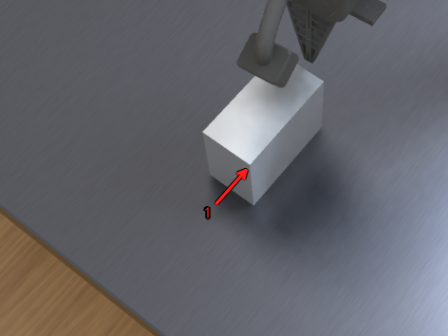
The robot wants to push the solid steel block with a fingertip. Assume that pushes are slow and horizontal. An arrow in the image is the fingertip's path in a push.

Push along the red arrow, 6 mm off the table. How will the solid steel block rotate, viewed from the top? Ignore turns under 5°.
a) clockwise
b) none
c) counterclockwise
b
